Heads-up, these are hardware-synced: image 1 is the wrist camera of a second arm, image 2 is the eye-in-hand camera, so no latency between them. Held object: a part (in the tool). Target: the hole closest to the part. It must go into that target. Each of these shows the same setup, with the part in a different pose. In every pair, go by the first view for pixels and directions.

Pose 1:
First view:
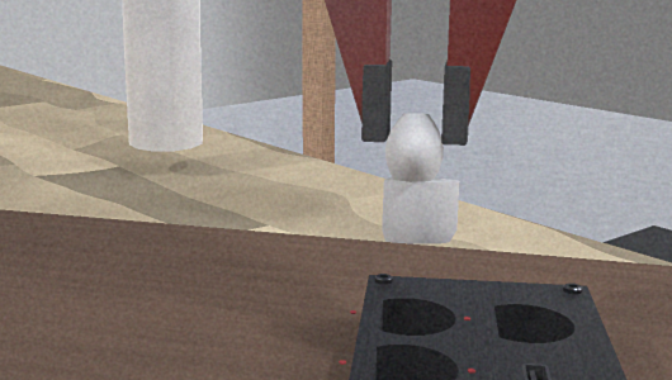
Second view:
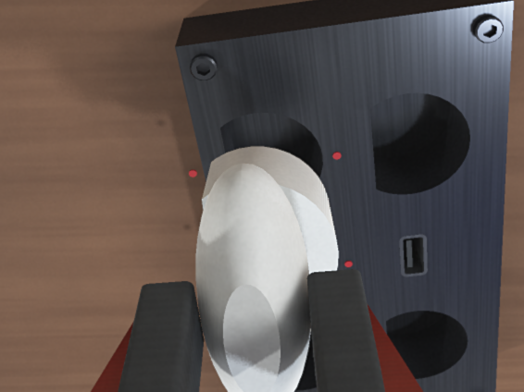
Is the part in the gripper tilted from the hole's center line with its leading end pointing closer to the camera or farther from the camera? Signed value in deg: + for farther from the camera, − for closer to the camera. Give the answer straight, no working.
-12
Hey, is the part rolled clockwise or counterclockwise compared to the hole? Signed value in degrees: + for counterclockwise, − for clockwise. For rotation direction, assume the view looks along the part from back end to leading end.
-3
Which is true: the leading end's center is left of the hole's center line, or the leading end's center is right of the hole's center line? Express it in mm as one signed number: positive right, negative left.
0
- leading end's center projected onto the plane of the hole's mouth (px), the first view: [408, 307]

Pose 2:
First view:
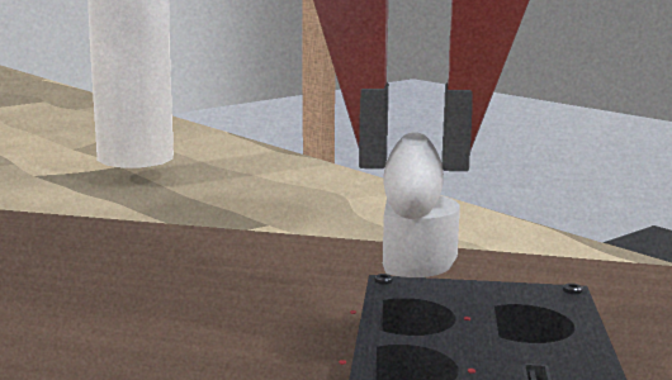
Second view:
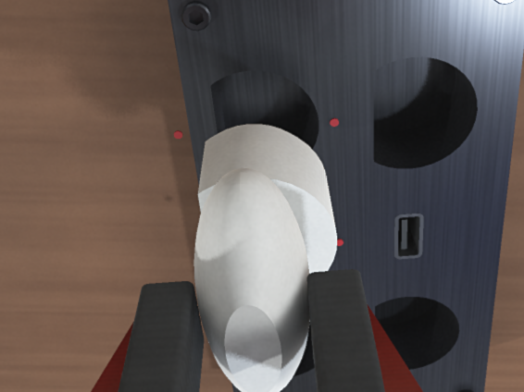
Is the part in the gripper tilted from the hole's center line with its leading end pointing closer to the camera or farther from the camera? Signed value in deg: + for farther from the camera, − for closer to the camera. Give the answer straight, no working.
0
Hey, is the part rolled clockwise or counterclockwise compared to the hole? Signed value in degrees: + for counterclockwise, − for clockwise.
0
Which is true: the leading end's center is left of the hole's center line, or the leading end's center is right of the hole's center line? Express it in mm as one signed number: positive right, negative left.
0
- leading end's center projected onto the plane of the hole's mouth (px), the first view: [408, 315]

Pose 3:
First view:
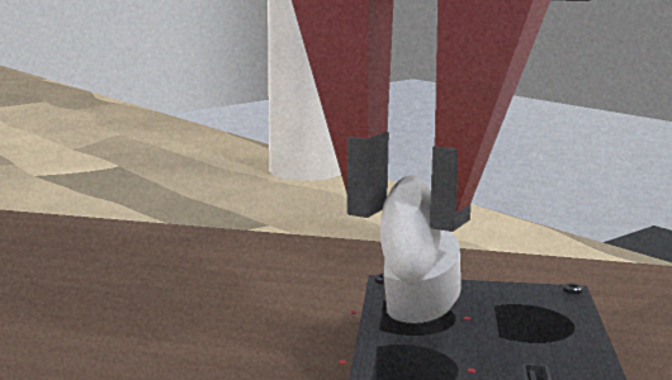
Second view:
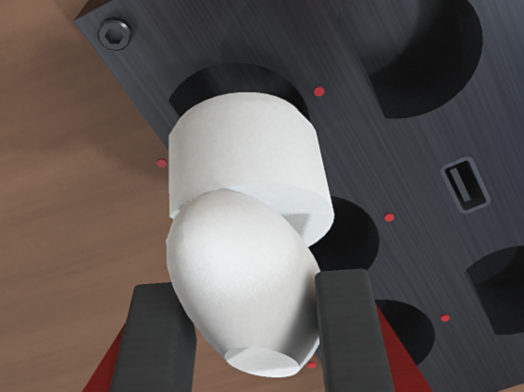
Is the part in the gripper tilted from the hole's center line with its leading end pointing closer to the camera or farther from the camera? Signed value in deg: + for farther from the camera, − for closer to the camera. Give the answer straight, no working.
+21
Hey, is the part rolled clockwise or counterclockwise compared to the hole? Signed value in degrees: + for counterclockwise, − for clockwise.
0
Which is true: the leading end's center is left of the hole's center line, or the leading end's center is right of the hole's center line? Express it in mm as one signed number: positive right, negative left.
+2
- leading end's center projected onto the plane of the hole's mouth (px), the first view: [414, 313]

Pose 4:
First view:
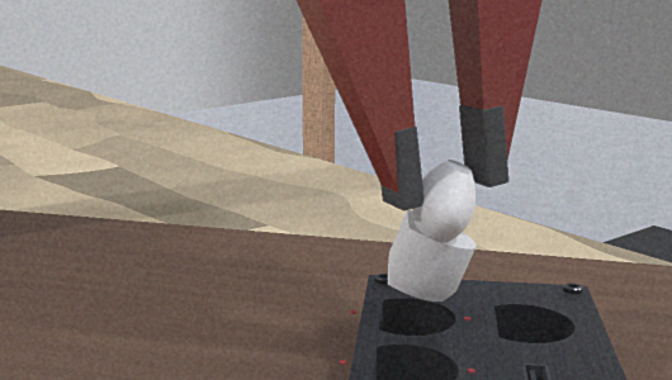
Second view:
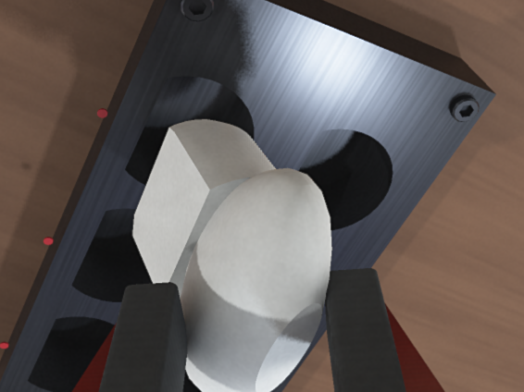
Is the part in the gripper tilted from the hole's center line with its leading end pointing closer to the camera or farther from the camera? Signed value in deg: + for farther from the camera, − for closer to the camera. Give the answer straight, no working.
-4
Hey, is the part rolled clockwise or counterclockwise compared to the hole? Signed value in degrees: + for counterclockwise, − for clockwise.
+2
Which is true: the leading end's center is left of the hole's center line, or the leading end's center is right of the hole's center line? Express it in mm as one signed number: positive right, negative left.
0
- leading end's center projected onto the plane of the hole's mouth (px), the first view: [408, 316]

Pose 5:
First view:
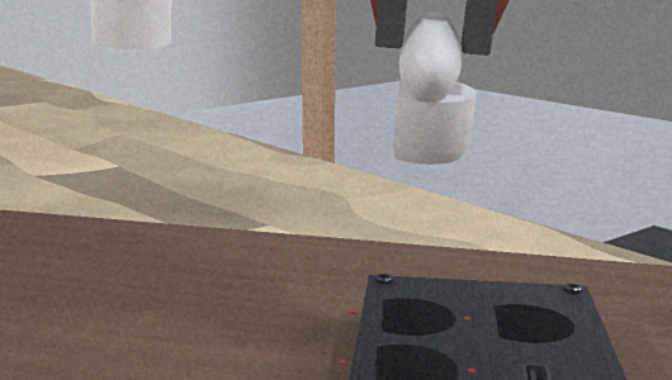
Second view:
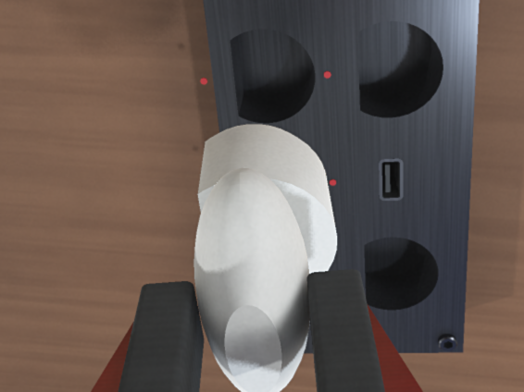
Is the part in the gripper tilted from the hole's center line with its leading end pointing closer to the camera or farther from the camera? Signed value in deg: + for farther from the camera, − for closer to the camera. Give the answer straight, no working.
+5
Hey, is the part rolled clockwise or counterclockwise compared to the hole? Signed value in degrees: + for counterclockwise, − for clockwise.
0
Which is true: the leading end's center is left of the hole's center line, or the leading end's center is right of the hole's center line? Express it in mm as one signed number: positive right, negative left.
+2
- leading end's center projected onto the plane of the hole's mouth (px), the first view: [414, 315]
